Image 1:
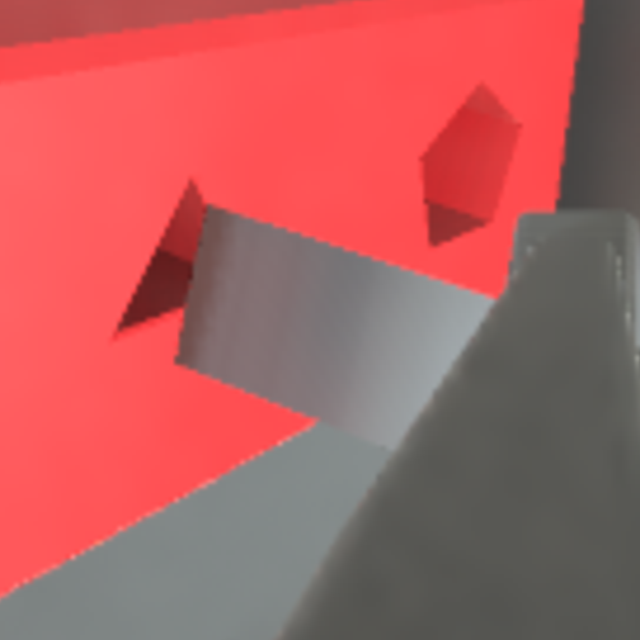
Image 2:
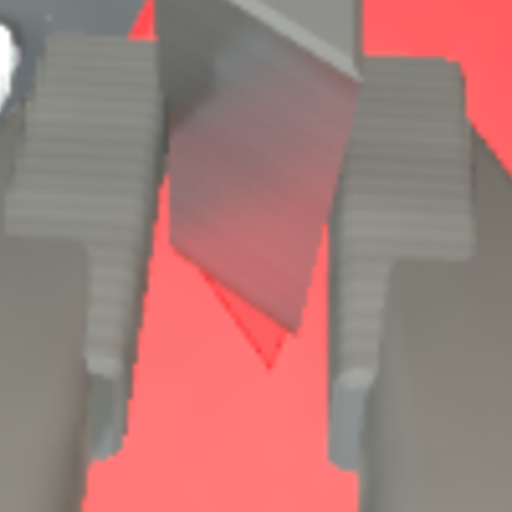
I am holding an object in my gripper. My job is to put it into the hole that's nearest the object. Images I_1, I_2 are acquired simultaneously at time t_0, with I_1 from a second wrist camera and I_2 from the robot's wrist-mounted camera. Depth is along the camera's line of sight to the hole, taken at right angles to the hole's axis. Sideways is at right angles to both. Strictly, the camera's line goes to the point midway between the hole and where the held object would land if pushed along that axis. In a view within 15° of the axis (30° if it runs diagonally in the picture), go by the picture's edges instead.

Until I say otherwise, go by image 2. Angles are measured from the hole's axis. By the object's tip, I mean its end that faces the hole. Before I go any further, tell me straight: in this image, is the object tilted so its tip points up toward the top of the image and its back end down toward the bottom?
No
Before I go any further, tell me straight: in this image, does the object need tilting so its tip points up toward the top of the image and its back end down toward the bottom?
Yes
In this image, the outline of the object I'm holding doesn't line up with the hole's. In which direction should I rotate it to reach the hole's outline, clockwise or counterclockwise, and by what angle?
Clockwise, 19°.
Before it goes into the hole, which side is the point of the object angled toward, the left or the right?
It's angled toward the left.
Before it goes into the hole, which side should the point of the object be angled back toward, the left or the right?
It should be angled back toward the right.
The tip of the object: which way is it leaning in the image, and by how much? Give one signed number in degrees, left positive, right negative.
2°
